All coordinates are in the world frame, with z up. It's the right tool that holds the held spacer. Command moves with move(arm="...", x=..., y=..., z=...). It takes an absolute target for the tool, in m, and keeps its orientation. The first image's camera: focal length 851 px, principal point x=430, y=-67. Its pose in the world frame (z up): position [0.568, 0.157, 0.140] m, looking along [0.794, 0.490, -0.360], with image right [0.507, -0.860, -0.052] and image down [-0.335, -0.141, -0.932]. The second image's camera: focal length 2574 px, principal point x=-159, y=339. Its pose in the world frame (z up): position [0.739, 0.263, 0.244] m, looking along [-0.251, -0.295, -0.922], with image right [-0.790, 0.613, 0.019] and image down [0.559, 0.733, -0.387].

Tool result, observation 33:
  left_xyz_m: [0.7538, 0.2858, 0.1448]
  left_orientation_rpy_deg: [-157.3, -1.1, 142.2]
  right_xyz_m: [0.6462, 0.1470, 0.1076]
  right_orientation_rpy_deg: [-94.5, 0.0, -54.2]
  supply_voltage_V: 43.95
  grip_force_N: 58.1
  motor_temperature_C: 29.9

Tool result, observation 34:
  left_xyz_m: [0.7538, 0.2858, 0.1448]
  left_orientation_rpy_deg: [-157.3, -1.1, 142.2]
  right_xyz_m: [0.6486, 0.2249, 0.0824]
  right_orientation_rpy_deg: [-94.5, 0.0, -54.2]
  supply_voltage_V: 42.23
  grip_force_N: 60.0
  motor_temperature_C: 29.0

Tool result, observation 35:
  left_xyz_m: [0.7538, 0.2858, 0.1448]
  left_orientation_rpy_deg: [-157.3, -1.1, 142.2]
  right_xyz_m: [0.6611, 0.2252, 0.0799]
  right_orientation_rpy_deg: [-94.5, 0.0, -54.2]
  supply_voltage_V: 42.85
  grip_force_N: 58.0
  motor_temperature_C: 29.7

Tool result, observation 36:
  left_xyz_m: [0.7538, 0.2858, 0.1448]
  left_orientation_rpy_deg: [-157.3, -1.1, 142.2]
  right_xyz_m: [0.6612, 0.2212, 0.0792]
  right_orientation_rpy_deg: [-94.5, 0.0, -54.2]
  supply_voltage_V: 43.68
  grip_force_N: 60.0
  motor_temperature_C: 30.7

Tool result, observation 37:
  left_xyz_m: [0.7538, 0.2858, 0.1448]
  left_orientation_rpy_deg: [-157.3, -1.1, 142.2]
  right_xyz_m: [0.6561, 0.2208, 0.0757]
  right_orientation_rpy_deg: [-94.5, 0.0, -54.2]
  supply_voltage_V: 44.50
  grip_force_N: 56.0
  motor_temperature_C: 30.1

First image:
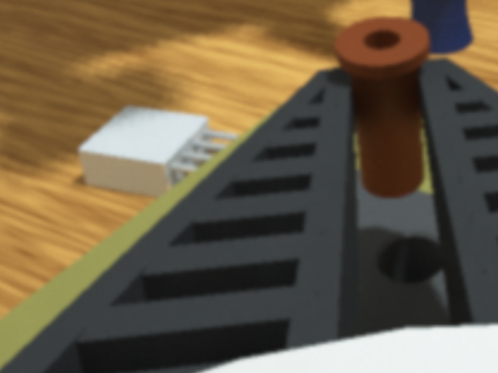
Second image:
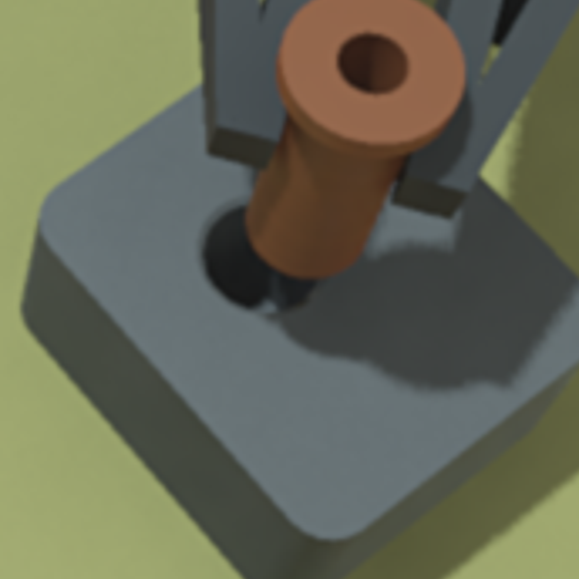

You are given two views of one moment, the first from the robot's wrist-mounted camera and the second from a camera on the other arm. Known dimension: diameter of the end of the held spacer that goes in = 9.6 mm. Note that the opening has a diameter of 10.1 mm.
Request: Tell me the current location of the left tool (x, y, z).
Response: [0.7538, 0.2858, 0.1448]
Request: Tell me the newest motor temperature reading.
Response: 30.1 C
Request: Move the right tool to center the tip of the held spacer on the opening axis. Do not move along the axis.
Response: move(arm="right", x=0.6550, y=0.2176, z=0.0757)
